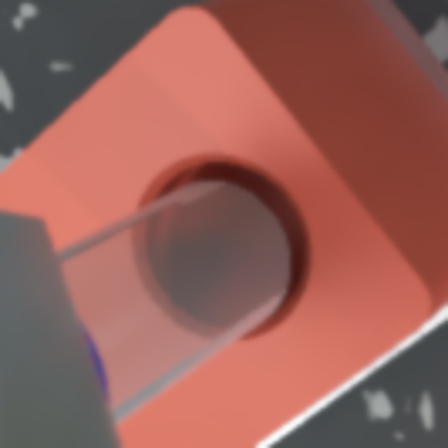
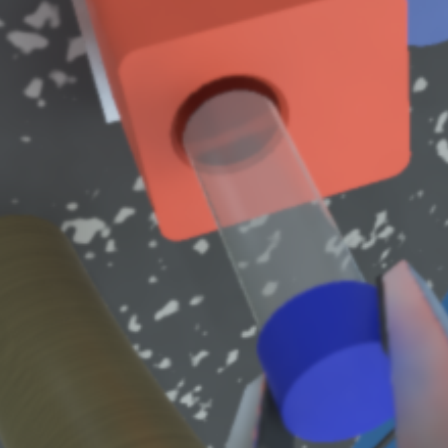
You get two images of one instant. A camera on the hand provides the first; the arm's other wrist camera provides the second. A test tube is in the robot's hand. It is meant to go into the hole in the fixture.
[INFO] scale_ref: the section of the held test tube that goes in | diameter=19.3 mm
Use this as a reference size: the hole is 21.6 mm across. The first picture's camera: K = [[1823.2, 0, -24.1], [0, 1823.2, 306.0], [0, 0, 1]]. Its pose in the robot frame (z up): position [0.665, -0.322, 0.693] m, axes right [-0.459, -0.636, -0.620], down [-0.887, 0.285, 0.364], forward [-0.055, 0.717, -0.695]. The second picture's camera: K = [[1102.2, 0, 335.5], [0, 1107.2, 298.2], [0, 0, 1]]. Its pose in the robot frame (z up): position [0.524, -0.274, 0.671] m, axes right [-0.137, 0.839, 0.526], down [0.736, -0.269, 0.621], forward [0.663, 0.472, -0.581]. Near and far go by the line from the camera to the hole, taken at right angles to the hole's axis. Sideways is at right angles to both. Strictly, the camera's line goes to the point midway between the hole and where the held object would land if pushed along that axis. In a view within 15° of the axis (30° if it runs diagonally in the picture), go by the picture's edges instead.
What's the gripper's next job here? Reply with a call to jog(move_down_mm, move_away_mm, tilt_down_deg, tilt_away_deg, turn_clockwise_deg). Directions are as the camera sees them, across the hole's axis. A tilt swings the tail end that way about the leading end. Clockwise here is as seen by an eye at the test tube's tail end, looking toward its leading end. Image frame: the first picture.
jog(-0.8, 0.5, 0, 0, 0)

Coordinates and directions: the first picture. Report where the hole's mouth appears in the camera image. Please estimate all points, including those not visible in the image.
(219, 248)

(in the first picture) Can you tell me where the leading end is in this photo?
(219, 255)

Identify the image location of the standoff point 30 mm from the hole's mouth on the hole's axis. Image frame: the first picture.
(113, 310)

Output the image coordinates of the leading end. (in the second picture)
(230, 129)

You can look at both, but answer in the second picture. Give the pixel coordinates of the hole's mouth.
(230, 126)

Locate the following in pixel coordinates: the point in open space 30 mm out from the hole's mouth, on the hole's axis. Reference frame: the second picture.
(277, 226)

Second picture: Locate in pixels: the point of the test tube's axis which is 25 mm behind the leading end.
(269, 213)

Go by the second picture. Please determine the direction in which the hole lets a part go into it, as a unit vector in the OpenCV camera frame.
[-0.34, -0.70, 0.63]

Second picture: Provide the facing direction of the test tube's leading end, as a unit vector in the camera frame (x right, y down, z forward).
[-0.34, -0.70, 0.63]

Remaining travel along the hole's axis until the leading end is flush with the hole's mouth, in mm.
2 mm

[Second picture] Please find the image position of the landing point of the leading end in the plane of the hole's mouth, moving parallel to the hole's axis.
(228, 123)

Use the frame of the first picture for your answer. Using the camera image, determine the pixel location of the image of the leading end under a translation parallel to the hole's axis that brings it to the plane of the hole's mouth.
(225, 251)
